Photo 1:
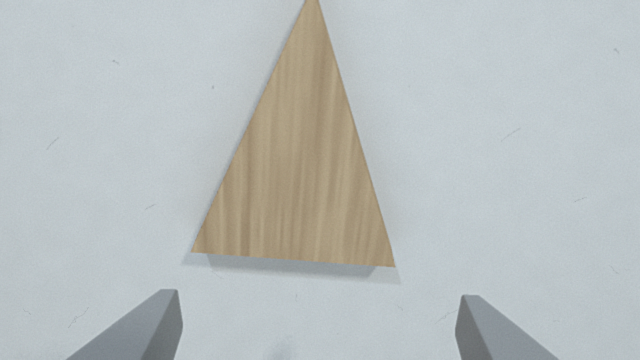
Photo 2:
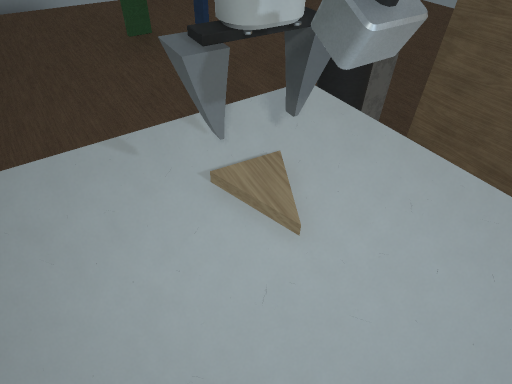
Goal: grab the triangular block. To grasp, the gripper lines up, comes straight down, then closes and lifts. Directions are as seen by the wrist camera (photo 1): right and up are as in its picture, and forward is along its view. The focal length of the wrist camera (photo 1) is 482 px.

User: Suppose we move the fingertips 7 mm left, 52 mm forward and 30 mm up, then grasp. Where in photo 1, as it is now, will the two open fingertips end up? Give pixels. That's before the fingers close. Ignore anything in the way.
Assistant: (205, 171) and (390, 175)

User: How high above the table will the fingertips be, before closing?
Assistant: 7 mm

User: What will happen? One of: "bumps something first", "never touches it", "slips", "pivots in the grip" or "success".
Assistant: success
